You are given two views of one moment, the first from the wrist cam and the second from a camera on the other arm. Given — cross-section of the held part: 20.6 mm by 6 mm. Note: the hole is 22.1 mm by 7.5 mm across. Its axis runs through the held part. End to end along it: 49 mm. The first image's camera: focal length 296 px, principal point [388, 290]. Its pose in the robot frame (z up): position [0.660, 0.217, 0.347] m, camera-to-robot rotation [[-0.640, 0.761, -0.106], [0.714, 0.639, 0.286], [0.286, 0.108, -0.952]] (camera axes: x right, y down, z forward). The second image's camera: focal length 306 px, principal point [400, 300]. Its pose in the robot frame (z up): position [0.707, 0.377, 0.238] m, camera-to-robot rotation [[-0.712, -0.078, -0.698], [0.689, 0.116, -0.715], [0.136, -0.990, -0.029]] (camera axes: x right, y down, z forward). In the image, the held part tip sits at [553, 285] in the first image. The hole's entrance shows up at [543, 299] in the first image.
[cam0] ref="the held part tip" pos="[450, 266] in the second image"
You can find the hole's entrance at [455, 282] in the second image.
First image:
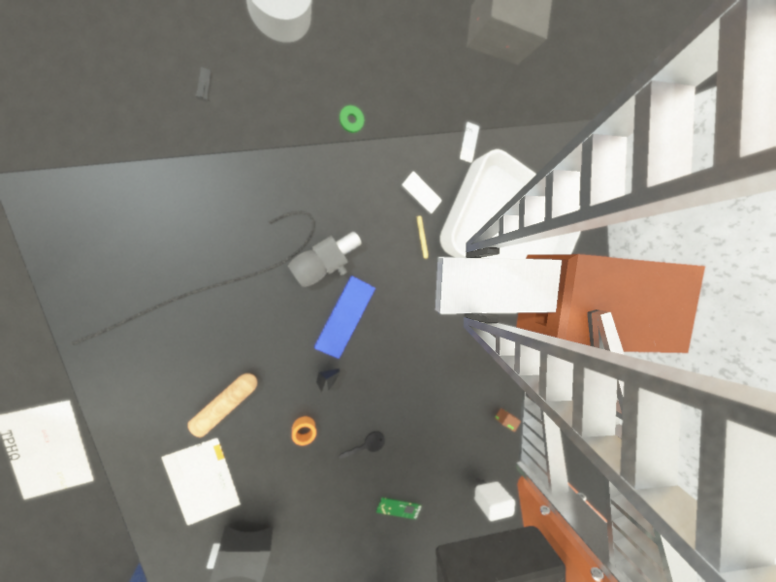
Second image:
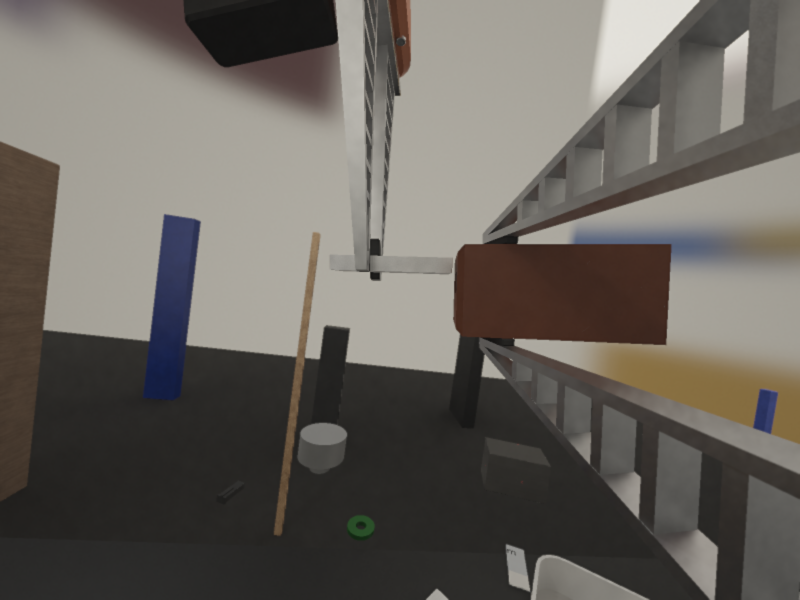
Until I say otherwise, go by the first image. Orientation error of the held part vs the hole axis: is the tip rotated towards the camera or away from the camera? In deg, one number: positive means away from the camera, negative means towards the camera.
0
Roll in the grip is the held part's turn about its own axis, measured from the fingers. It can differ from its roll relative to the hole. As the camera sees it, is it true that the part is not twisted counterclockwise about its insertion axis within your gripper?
Yes
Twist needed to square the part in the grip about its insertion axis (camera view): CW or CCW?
CCW
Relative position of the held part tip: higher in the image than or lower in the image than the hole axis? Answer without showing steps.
higher
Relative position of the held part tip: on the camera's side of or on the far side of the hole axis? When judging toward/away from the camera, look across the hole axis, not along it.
camera's side
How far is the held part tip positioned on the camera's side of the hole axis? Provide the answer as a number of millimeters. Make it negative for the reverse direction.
7.5
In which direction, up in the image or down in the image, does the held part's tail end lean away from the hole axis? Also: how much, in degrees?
down, 3°
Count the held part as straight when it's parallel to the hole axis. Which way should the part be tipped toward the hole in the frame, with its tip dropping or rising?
dropping
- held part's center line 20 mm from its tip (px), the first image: [508, 285]
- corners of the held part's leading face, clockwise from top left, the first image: [550, 259], [561, 260], [556, 311], [545, 308]
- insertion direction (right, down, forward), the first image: [0.98, 0.06, 0.18]
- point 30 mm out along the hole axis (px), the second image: [381, 281]
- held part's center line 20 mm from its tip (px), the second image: [403, 265]
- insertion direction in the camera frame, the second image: [0.99, 0.03, -0.15]
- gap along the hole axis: 2.0 mm
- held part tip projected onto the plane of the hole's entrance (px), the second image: [455, 266]
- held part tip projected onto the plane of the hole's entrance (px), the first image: [557, 285]
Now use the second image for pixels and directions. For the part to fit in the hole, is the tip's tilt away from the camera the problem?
Yes
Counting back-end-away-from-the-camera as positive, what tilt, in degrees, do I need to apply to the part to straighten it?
3 degrees
